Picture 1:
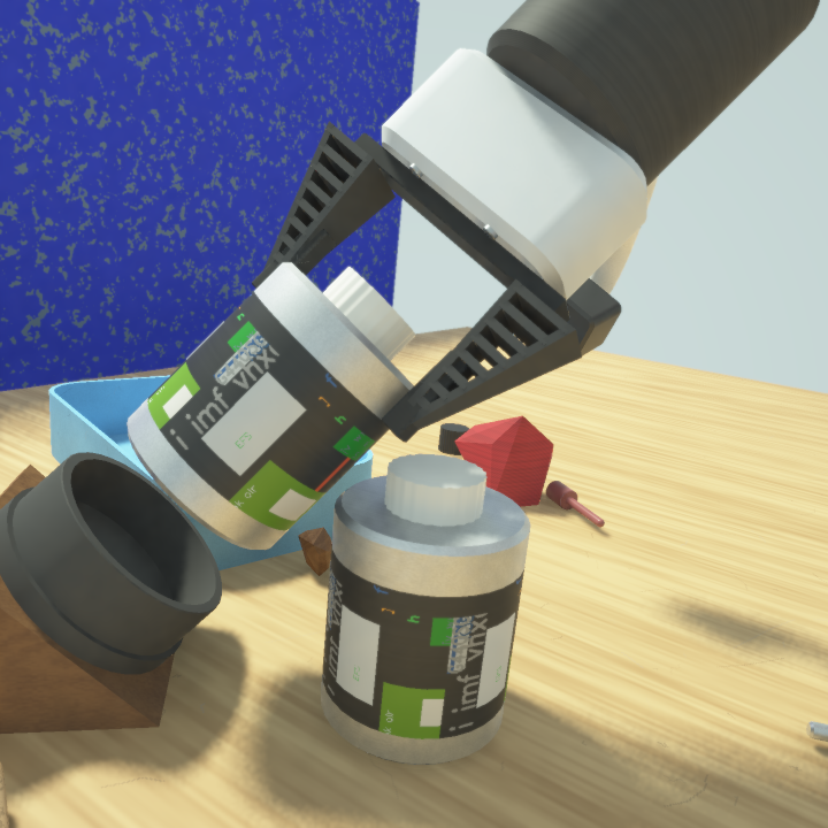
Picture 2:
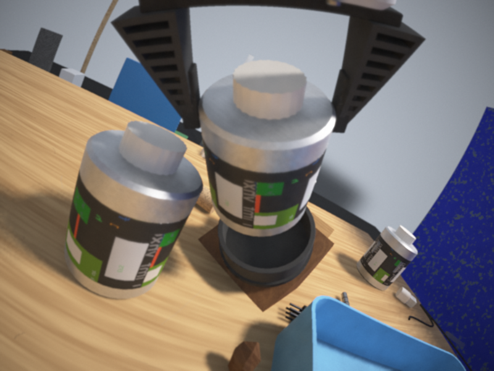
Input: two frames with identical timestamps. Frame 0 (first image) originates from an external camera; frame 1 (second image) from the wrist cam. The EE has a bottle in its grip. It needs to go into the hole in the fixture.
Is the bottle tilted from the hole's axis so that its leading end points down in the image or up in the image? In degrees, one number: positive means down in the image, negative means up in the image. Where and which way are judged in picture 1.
3

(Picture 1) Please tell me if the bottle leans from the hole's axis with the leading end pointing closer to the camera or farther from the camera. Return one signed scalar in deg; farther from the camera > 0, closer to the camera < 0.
-2

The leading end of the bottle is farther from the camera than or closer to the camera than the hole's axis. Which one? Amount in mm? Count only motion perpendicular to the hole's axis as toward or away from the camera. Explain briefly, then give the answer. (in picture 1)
Picture 1: leading end at (199, 484), hole at (148, 529)
Picture 2: leading end at (259, 195), hole at (266, 226)
Let g be the gap along the axis, d the offset away from picture 1's camera, and s the offset downward in picture 1
s ≈ 0.3 mm
In picture 1 it looks 20.8 mm out along the axis: 0.92 g + 0.39 d = 20.8
In picture 2 it looks 20.0 mm out along the axis: 0.48 g - 0.73 d - 0.48 s = 20.0
Solving: g = 26.8 mm, d = -10.0 mm
So: 10.0 mm closer
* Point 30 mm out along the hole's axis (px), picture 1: (213, 471)
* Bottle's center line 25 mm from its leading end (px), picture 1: (253, 430)
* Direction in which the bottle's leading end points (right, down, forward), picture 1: [-0.71, 0.71, 0.02]
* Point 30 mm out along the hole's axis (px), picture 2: (267, 203)
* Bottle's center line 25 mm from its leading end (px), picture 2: (261, 169)
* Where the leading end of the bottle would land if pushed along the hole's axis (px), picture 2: (259, 216)
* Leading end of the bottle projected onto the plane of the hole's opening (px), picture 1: (139, 538)
